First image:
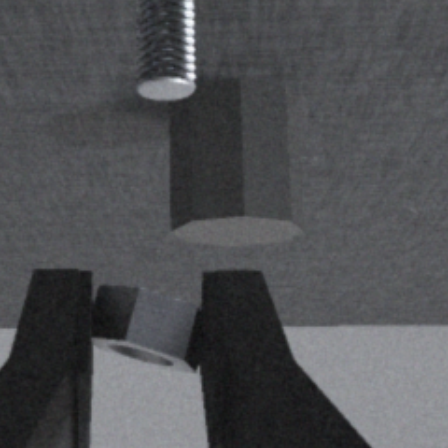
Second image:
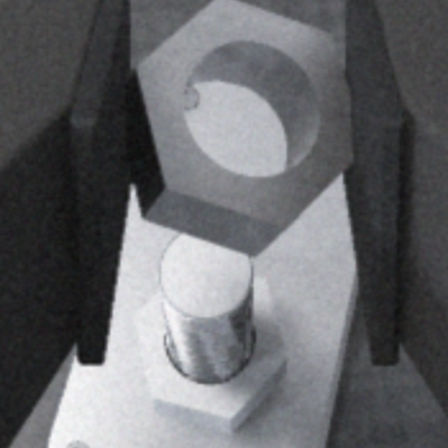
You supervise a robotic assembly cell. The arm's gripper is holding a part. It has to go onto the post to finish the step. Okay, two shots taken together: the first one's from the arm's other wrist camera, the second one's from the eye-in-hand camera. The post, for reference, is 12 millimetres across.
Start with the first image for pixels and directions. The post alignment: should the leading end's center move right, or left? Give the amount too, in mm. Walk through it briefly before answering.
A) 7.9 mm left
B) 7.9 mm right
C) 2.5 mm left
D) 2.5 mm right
Leading end at (154, 302), post at (165, 90)
Gap along the axis ≈ 42.6 mm
Pushed straight on, it lands at (153, 89)
Its miss has a component of 12.5 px left
Scale that way ≈ 5.03 px/mm
Offset = 12.5 / 5.03 = 2.5 mm
Final answer: D
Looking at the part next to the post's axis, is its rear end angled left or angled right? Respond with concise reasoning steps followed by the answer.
Leading end at (154, 302)
10 mm back along its center line: (140, 354)
If it were straight, that would be at (155, 356)
The difference has a component of 14.3 px left
At about 5.43 px/mm, that's 14.3 / 5.43 = 2.6 mm
Its rear end leans asin(2.6 / 10) = 15° that way, so its leading end points right
Final answer: left
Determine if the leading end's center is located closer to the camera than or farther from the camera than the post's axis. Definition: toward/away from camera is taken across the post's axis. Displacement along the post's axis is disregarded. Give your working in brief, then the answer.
The first image: leading end at (154, 302), post at (165, 90)
The second image: leading end at (223, 143), post at (205, 271)
Let g be the gap along the axis, d the offset away from the first image's camera, and s the offset to the right in the first image
s ≈ -2.5 mm
In the first image it looks 39.5 mm out along the axis: 0.93 g + 0.36 d = 39.5
In the second image it looks 11.5 mm out along the axis: 0.29 g + 0.96 d + 0.03 s = 11.5
Solving: g = 42.8 mm, d = -0.9 mm
Final answer: closer
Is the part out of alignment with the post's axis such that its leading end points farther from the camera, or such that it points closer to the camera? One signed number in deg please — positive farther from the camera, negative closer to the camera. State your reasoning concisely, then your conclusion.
If it were straight, the part would be seen about 81° from end-on
It's seen about 78° from end-on
Its rear end leans 81 - 78 = 3° closer to the camera, so its leading end points farther from the camera
Final answer: 3
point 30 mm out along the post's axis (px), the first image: (167, 237)
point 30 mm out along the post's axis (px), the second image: (200, 183)
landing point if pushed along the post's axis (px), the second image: (226, 276)
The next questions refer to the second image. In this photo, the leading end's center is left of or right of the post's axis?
right
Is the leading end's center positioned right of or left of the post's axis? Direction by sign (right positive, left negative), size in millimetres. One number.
2.5
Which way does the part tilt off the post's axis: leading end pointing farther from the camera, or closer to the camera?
farther
